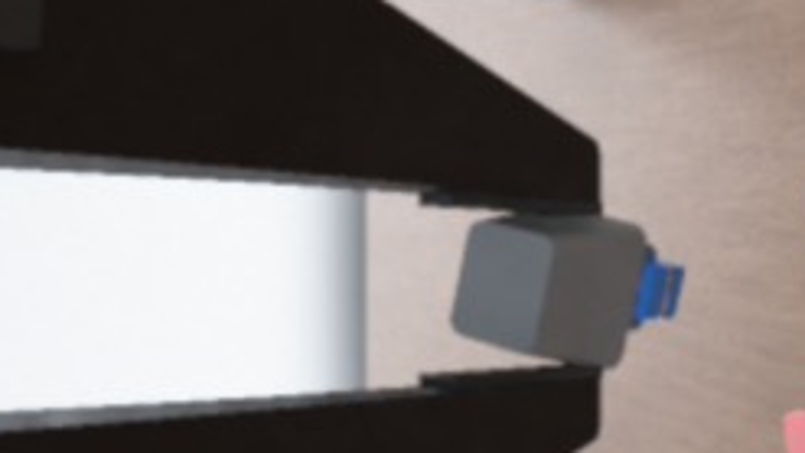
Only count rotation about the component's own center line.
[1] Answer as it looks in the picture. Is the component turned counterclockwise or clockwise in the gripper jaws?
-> clockwise
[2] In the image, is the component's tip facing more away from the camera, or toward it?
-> away
